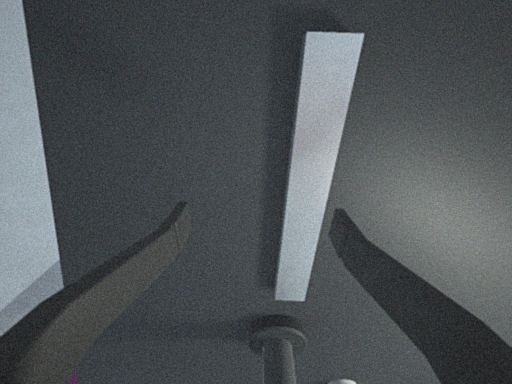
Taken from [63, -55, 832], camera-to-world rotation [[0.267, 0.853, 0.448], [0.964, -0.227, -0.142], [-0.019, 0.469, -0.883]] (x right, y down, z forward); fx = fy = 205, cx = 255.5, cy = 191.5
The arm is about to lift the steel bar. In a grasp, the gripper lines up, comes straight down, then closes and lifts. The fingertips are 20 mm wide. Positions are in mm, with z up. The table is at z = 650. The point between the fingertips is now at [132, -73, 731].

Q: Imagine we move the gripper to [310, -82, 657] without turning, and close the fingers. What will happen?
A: It swings in the fingers, since they grip too far from its center of mass.
